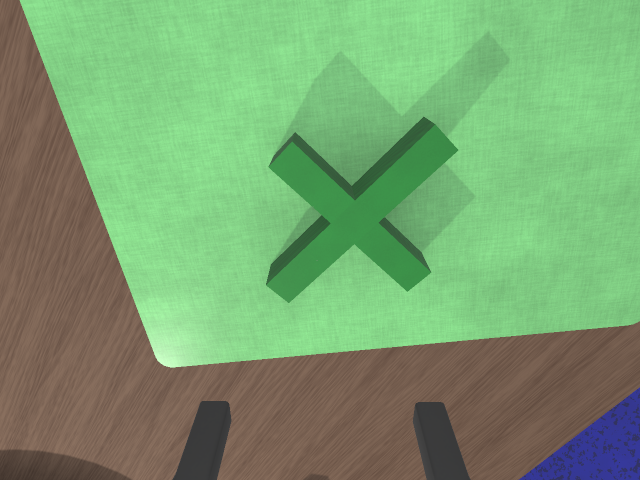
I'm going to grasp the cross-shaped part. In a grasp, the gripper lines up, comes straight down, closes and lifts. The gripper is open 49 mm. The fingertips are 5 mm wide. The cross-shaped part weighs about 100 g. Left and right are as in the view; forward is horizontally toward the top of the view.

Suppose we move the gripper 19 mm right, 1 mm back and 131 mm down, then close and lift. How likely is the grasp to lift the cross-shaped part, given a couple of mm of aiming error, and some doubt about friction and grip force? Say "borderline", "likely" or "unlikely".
unlikely

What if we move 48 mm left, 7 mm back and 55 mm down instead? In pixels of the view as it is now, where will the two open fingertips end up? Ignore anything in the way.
[141, 312] and [263, 312]

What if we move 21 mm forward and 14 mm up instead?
[207, 392] and [436, 393]

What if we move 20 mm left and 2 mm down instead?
[160, 403] and [339, 404]

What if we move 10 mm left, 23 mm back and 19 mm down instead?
[218, 413] and [363, 414]
